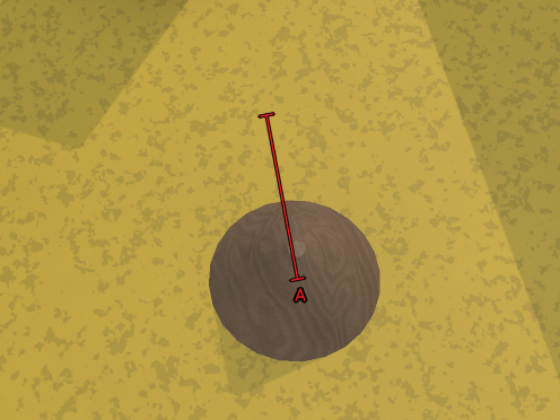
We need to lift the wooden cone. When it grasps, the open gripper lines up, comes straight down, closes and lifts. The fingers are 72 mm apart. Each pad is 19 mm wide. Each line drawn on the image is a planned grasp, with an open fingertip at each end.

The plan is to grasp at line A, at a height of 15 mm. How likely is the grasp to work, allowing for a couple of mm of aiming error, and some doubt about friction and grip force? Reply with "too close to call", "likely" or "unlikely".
unlikely
